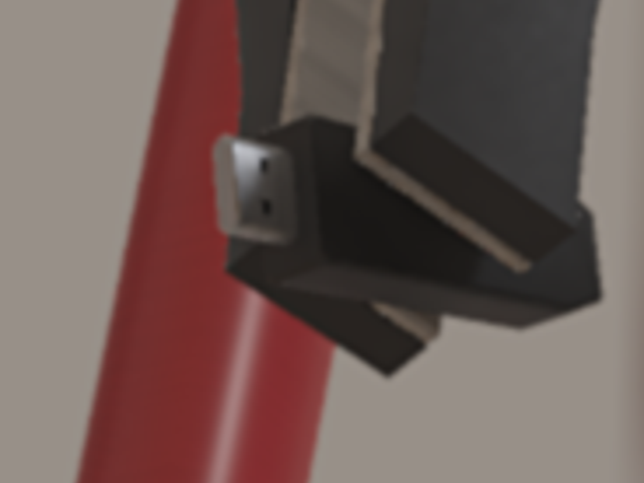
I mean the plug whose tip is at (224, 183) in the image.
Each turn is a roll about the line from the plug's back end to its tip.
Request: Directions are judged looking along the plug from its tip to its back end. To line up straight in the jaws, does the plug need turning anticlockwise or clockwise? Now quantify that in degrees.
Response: 17° anticlockwise
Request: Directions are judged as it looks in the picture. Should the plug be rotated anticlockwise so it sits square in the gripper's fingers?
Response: yes
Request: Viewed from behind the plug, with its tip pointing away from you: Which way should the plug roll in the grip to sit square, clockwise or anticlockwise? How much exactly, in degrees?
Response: 17° clockwise
